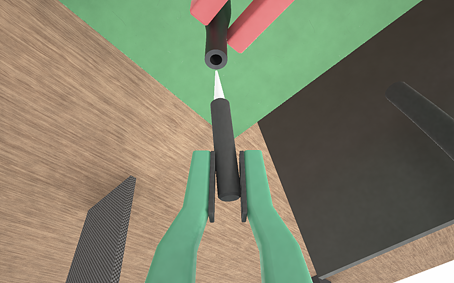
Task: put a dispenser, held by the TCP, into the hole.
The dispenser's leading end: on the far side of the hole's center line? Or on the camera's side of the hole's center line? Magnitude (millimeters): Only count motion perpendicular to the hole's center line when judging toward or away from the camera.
6.2 mm to the far side
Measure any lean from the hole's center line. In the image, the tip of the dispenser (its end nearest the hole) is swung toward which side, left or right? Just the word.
left
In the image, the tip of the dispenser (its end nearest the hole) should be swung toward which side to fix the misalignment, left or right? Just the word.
right
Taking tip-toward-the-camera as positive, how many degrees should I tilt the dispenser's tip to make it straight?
-8 degrees
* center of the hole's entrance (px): (216, 59)
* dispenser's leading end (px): (216, 71)
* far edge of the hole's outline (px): (215, 65)
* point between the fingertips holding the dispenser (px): (227, 156)
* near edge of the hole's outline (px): (216, 54)
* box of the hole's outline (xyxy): [209, 54, 222, 65]
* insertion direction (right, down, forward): [-0.02, -0.77, 0.63]
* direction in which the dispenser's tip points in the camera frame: [-0.10, -0.85, 0.52]
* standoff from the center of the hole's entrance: 1.9 mm
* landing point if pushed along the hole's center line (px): (216, 69)
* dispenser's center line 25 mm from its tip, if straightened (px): (215, 101)
